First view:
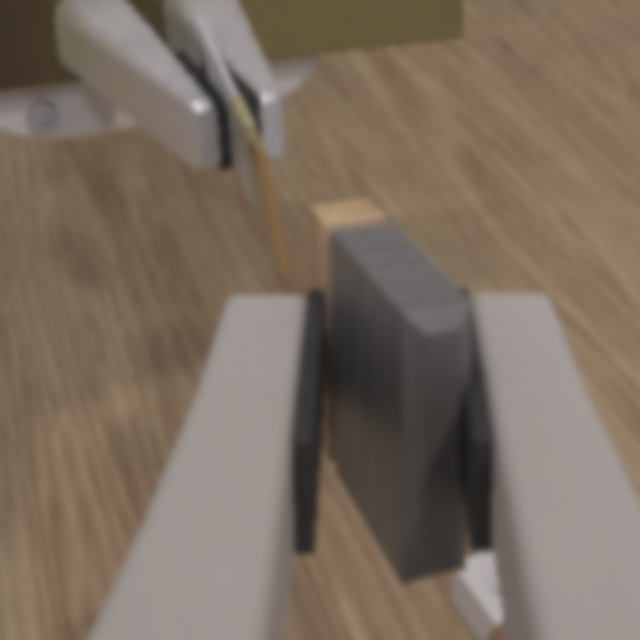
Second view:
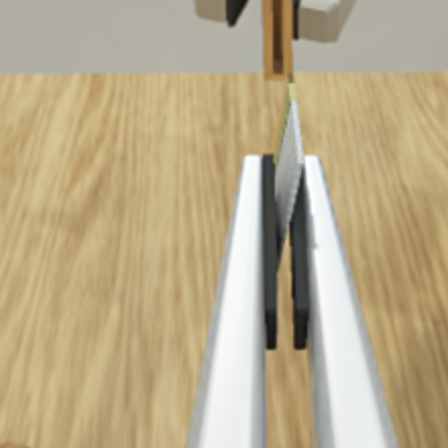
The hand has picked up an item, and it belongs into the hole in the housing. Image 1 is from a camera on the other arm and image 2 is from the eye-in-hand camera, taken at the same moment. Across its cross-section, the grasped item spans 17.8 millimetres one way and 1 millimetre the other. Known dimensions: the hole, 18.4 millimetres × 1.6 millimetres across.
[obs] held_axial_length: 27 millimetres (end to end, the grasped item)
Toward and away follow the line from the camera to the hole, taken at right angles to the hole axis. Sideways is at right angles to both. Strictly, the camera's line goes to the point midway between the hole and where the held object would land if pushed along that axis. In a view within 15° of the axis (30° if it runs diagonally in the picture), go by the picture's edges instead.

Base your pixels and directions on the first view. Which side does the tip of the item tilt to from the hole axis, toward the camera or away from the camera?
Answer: away

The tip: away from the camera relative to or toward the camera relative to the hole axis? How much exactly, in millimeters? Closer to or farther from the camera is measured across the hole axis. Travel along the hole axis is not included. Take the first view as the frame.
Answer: toward, 1 mm

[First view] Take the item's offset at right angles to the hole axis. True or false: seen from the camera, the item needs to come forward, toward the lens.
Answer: False

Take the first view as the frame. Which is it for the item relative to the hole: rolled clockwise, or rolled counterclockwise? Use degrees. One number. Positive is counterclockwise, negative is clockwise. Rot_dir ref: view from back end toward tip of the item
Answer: -12

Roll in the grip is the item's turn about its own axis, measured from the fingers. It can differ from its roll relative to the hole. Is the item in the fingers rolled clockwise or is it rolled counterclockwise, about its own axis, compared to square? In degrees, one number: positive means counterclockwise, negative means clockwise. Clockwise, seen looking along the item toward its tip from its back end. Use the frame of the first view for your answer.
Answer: -10
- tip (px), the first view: [273, 214]
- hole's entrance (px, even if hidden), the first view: [338, 317]
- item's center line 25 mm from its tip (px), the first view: [216, 87]
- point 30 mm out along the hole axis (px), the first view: [254, 205]
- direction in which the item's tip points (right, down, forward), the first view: [0.34, 0.55, -0.76]
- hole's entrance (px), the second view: [277, 34]
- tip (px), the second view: [278, 124]
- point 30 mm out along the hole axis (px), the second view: [282, 164]
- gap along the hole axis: 23 mm
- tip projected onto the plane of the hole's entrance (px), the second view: [275, 27]
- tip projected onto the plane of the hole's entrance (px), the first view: [342, 302]
